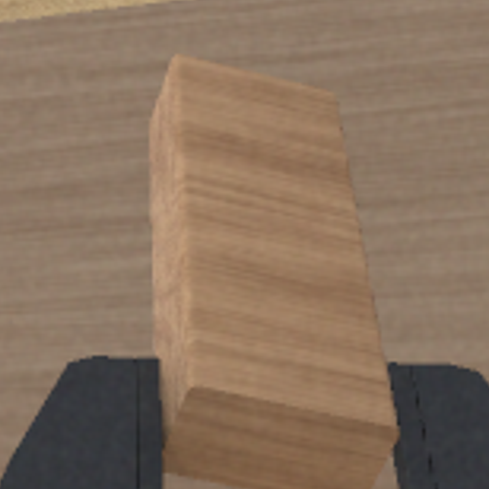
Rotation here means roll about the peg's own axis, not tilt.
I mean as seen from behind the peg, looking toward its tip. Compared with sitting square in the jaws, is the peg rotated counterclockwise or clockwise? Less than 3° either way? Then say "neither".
Clockwise
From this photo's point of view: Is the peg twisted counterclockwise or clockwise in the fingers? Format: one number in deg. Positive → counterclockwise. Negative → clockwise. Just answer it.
-14
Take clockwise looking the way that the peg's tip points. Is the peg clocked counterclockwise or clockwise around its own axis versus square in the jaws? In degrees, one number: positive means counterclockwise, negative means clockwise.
-14
